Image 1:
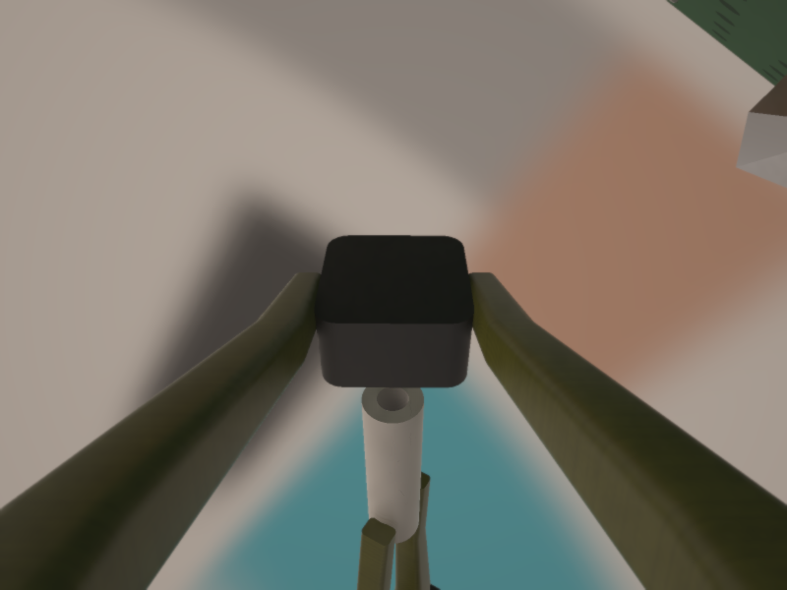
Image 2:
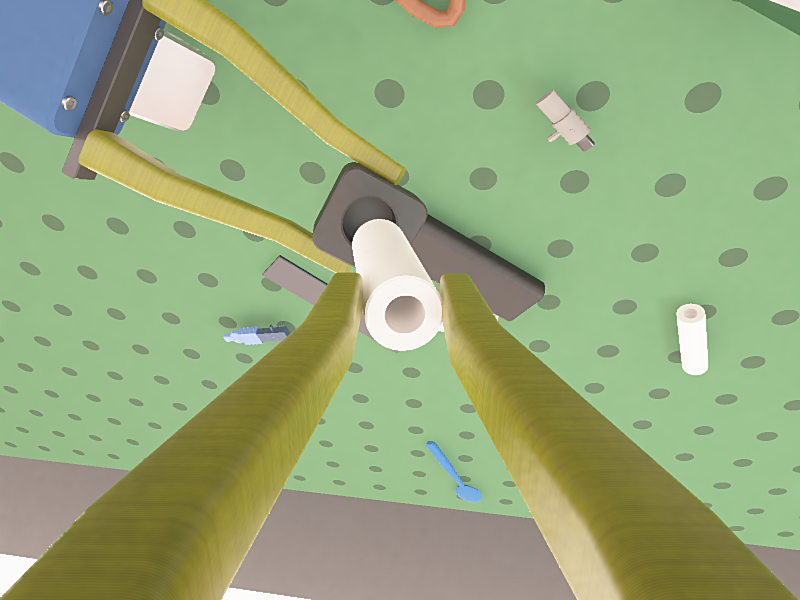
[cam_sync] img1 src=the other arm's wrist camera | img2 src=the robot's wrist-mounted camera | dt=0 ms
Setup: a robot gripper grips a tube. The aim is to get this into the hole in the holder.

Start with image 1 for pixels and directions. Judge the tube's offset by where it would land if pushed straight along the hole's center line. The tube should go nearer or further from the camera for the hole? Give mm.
Nearer, 2.0 mm.
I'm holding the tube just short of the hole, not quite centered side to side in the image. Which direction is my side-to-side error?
Leftward.
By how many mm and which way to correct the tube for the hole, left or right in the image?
1.0 mm right
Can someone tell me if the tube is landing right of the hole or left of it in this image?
It's landing left of it.
